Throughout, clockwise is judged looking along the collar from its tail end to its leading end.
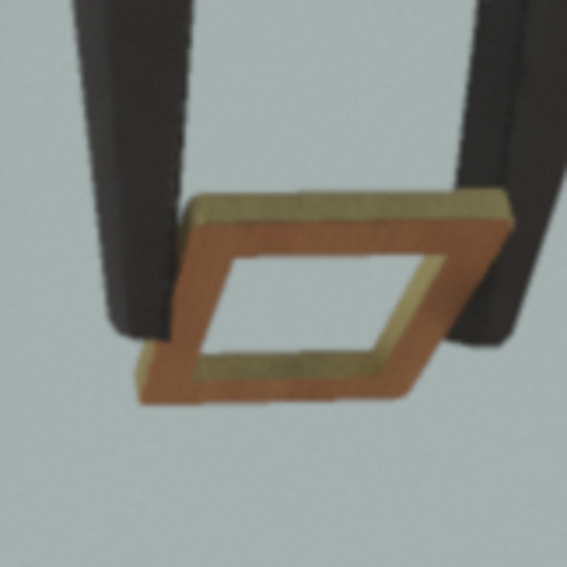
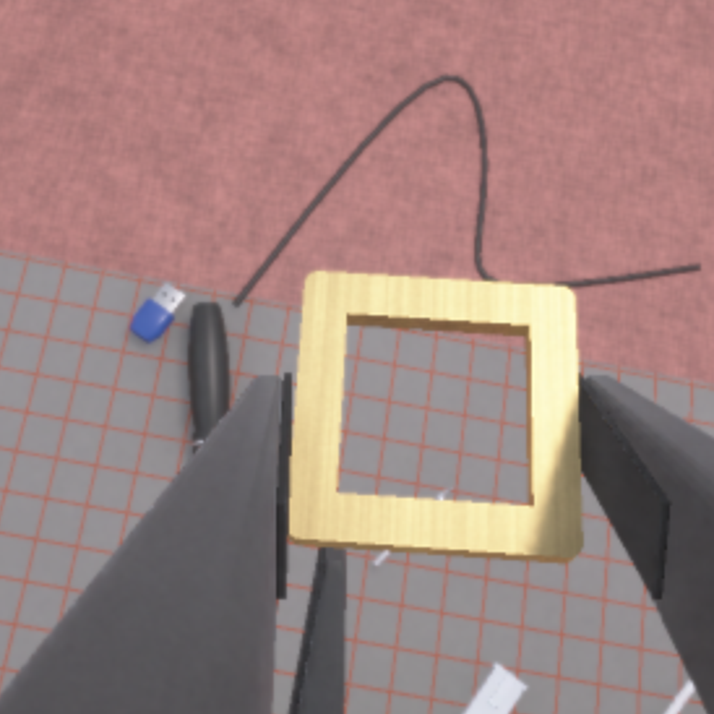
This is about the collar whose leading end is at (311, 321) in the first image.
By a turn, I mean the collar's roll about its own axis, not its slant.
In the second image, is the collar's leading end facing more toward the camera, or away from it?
away
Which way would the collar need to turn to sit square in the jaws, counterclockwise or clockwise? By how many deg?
counterclockwise, 4°
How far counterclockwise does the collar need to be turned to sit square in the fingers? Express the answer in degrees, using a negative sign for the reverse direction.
+4
